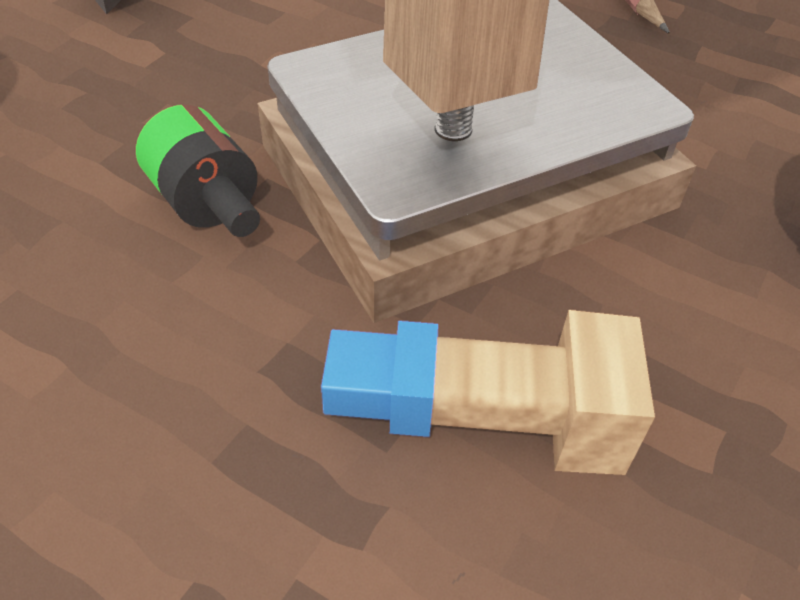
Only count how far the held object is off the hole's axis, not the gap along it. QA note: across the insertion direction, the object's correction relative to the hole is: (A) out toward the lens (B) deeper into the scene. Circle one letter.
B
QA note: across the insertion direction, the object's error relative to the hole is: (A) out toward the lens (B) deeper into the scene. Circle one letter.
A
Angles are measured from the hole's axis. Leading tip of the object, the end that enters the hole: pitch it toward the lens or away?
Away
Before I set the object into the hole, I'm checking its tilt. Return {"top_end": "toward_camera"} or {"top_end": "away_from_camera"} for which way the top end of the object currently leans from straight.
{"top_end": "away_from_camera"}
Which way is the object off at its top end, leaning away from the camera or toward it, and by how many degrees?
Away from the camera, 5°
